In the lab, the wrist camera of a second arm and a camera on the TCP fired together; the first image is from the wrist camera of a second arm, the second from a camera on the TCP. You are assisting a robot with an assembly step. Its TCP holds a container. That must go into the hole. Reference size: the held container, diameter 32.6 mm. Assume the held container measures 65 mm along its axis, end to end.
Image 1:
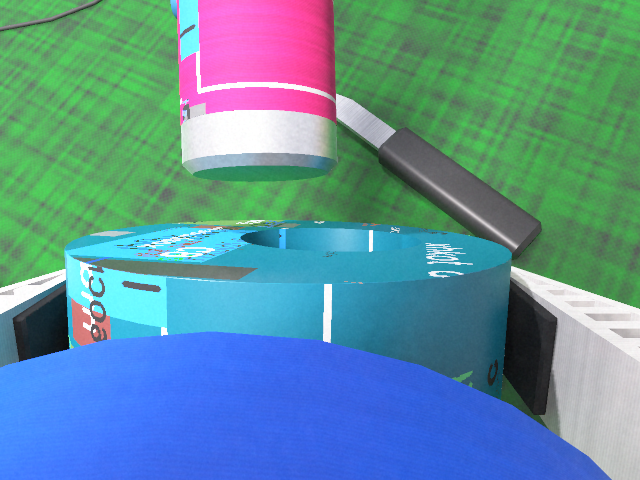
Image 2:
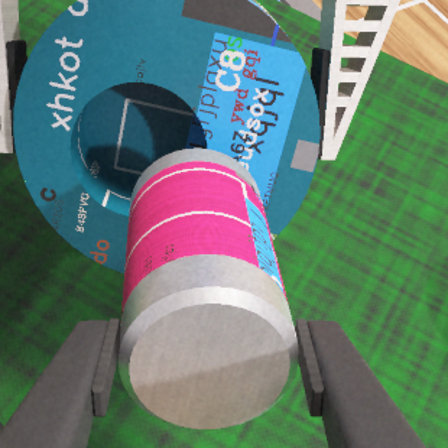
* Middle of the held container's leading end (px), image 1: (261, 174)
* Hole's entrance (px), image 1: (330, 237)
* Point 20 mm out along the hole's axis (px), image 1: (333, 134)
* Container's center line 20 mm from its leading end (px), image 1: (258, 80)
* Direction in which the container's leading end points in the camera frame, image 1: [0.03, 1.00, 0.02]
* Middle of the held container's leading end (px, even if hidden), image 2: (195, 207)
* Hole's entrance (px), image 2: (139, 152)
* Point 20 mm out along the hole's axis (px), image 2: (132, 176)
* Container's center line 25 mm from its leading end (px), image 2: (199, 257)
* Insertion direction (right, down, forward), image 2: [-0.01, -0.47, 0.88]
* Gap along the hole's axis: 12.0 mm
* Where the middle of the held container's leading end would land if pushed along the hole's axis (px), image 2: (195, 191)
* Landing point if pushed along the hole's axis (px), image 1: (261, 230)
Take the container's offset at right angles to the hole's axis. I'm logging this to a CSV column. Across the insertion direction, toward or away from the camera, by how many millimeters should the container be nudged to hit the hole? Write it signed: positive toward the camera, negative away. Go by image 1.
10.7
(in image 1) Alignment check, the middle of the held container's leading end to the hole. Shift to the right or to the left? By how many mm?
14.3 mm right
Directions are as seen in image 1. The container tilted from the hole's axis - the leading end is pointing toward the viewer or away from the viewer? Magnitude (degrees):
7 deg toward
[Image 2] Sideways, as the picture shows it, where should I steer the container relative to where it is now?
Further left
